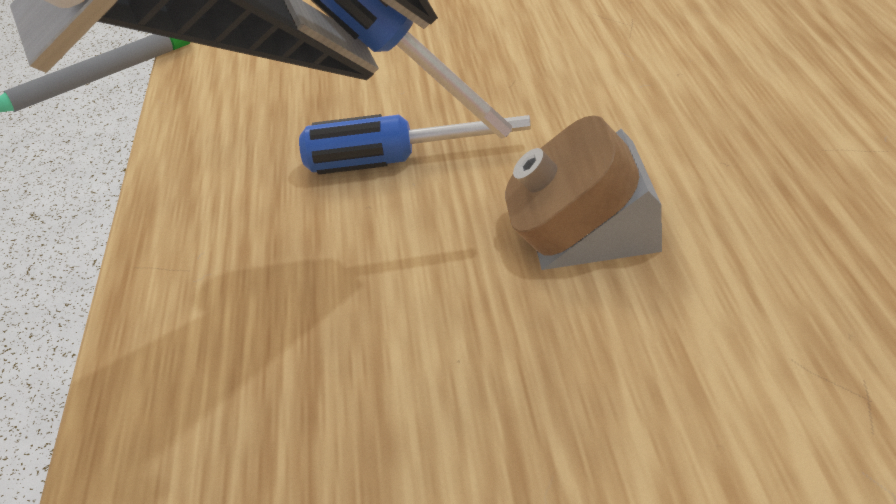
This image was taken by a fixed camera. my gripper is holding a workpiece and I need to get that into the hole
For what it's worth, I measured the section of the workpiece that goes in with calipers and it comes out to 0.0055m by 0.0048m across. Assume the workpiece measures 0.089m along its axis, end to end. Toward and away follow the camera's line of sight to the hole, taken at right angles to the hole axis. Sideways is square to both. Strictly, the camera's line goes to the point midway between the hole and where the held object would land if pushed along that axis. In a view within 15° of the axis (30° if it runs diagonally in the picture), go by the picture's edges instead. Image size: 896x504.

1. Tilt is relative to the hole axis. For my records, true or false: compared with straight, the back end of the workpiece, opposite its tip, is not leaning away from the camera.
False

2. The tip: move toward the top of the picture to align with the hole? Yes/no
No

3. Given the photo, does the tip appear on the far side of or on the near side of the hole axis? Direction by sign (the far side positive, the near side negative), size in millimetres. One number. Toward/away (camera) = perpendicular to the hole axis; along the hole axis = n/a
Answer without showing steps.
-0.6

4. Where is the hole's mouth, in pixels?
(528, 163)

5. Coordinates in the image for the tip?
(507, 133)

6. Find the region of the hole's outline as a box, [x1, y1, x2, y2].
[521, 156, 534, 169]

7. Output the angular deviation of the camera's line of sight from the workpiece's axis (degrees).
73.9

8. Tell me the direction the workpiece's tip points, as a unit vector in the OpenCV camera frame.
[0.73, 0.61, 0.31]

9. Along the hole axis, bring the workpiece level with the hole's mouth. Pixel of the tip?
(533, 158)

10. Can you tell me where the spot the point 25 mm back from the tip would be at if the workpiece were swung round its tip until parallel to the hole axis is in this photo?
(456, 82)
